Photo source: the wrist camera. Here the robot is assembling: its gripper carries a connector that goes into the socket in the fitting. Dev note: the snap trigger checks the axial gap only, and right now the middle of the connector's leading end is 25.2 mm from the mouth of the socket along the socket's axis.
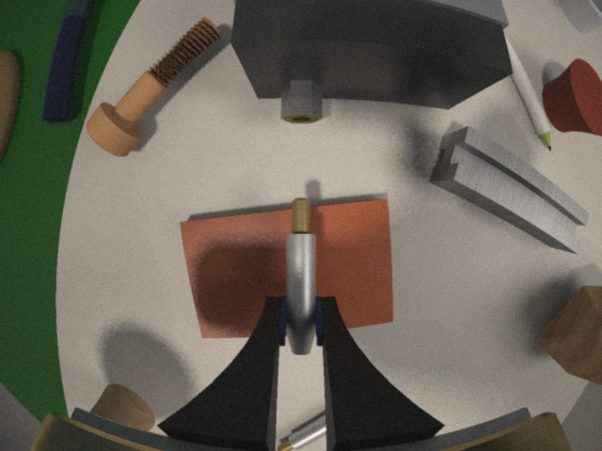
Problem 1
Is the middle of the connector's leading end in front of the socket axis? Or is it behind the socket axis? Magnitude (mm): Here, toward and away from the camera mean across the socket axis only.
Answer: 0.0 mm

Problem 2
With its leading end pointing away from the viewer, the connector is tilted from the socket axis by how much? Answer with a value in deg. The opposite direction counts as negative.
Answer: 10.1

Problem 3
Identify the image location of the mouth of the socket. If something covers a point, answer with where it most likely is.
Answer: (301, 119)

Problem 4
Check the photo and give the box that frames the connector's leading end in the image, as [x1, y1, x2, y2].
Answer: [294, 197, 307, 199]

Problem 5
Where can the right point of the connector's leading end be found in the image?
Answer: (307, 198)

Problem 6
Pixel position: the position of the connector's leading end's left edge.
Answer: (294, 198)

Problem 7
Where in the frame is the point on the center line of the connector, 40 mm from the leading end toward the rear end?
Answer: (301, 327)

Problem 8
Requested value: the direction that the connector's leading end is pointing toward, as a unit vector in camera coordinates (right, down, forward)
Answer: [0.00, -1.00, 0.07]

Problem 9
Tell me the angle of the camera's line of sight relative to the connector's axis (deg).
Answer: 80.6°

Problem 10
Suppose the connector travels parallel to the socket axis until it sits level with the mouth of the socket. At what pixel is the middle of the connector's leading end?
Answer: (301, 119)
